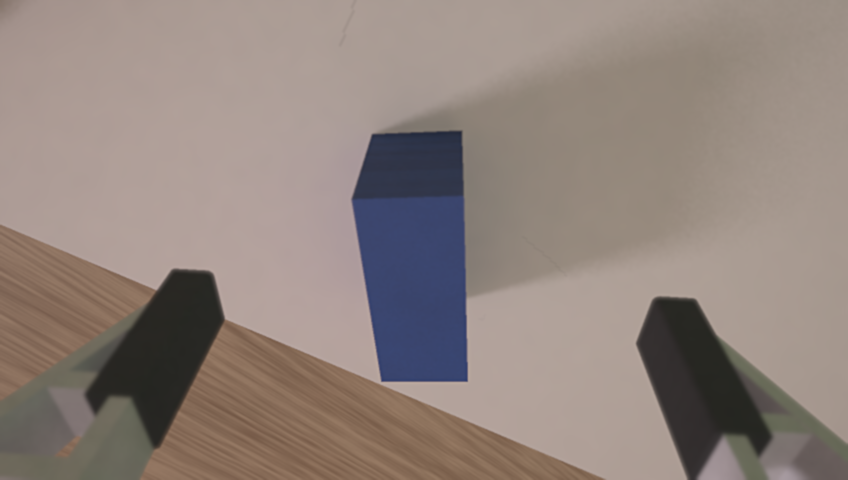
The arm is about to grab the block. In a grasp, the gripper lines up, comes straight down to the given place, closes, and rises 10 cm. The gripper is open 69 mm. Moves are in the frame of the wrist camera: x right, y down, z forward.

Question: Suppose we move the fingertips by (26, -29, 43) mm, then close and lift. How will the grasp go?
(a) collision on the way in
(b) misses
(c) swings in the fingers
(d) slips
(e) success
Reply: a

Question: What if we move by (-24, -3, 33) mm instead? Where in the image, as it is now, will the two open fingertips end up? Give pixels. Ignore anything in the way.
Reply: (171, 267) and (474, 285)

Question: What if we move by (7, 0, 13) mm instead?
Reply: (284, 288) and (649, 309)
